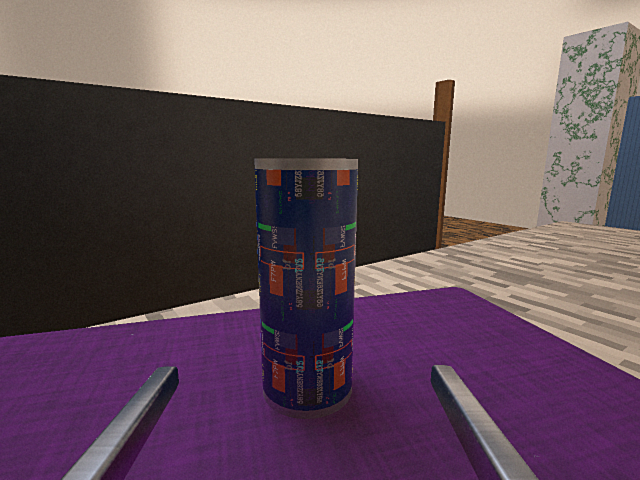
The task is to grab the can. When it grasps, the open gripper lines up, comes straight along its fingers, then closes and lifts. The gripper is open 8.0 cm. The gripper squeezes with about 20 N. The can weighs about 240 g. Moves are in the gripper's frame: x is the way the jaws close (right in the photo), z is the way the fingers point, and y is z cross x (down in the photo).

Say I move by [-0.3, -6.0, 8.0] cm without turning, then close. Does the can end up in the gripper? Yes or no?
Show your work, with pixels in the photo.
Open fingertips: [222, 172] and [382, 173]
Their height above the table: 12.7 cm
Way in: clear.
The fingers overlap it by 1.9 cm from their tips.
Width at the pads: 5.0 cm
Once gripped, the pads press on it about 15° from head-on.
Weight: about 240 g
Center of mass: [307, 281]
The pads can hold that.
Answer: Yes

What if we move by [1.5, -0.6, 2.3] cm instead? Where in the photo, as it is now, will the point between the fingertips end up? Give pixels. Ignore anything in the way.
[345, 324]

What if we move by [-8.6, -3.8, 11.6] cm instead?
[168, 207]
